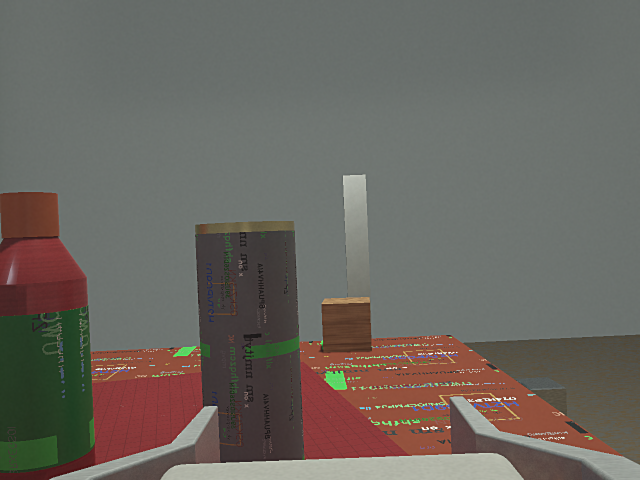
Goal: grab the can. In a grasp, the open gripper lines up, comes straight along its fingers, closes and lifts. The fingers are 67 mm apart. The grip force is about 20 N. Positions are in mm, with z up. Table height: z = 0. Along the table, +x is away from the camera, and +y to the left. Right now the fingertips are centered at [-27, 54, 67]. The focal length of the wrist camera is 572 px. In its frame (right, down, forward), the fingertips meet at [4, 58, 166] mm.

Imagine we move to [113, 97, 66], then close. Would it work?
Yes.

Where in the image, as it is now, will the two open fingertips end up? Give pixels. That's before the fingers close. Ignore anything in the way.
[184, 353] and [309, 348]

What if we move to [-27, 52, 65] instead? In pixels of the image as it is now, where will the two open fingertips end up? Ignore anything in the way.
[224, 449] and [455, 440]

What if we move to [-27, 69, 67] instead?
[166, 446] and [397, 437]
